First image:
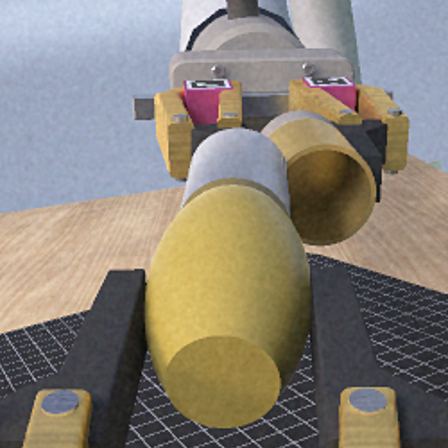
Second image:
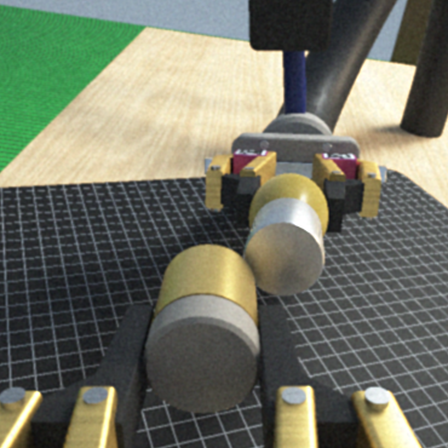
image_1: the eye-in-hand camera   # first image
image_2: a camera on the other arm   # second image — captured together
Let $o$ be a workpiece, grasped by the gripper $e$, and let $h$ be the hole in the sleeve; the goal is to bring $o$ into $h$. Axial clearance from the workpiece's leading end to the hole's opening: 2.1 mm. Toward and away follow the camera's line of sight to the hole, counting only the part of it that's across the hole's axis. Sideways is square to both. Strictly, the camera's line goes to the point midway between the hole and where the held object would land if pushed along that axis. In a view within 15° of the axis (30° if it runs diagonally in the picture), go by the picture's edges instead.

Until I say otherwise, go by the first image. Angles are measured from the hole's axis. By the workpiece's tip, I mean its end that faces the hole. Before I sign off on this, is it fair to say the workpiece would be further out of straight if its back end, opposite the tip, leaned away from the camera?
Yes
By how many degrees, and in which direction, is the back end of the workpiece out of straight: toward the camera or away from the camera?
3°, away from the camera
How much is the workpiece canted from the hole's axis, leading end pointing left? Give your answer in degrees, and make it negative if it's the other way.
-9
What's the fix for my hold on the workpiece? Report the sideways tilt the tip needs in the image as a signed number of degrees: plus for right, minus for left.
-9°
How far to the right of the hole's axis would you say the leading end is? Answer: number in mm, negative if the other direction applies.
-15.8
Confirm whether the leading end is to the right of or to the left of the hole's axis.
left
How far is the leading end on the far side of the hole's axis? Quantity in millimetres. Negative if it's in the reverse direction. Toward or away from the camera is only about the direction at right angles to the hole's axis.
-15.3
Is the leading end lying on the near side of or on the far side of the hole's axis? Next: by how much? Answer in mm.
15.3 mm to the near side
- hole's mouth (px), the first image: [323, 196]
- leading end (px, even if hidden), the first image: [238, 172]
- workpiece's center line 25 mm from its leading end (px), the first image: [235, 220]
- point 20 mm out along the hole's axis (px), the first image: [341, 225]
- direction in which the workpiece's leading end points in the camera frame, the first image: [0.01, -0.47, 0.88]
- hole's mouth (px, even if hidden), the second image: [209, 286]
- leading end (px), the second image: [283, 259]
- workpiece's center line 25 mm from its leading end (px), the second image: [286, 235]
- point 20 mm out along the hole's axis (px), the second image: [211, 256]
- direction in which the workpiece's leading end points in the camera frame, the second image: [-0.12, 0.34, -0.93]
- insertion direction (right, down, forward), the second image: [0.00, 0.44, -0.90]
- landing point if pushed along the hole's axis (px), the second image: [284, 263]
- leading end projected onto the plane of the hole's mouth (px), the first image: [237, 170]
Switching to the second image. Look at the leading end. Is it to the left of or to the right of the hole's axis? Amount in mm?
21.1 mm right
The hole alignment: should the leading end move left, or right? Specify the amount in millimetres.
21.1 mm left
